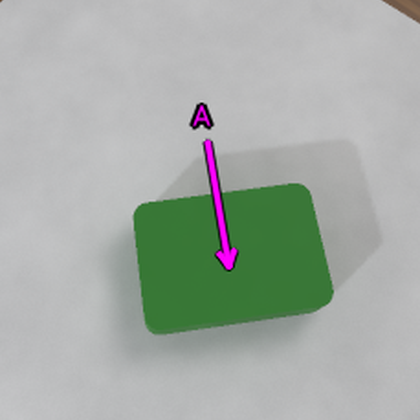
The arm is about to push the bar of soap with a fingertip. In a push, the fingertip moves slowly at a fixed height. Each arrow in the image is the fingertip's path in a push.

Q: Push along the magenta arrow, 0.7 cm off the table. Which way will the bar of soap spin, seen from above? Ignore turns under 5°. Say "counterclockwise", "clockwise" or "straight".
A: straight

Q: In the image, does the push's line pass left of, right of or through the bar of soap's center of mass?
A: Through it

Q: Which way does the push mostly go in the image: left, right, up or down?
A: down

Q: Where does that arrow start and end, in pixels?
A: From (207, 142) to (229, 266)
